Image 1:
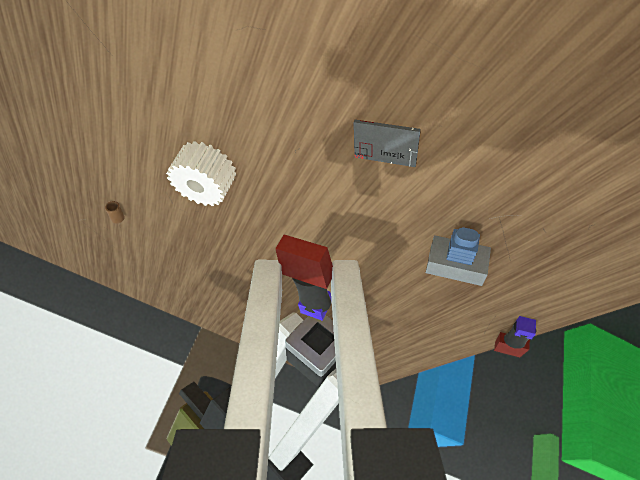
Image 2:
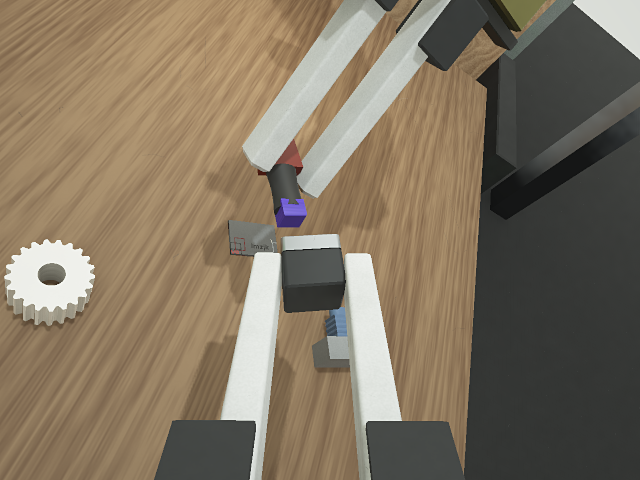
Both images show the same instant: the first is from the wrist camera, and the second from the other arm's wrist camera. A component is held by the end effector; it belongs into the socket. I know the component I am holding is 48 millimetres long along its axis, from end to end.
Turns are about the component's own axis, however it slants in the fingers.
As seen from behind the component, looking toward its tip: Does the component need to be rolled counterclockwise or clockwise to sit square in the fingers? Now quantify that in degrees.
Counterclockwise, 25°
